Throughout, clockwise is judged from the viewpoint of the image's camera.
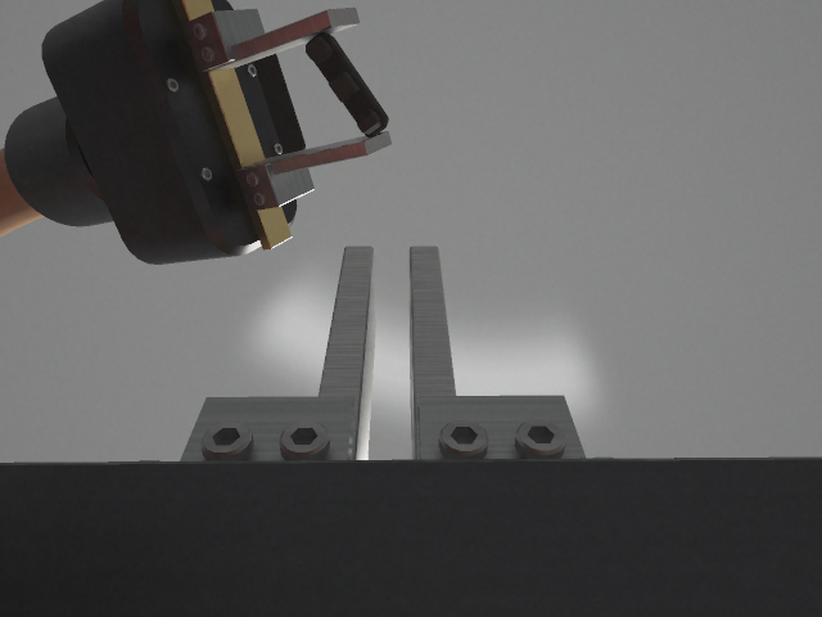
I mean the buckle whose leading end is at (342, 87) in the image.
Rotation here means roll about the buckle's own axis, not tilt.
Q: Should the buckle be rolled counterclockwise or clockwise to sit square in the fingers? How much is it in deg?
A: 20° clockwise
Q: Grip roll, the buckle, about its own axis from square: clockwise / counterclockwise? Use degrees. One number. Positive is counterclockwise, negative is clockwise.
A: +20
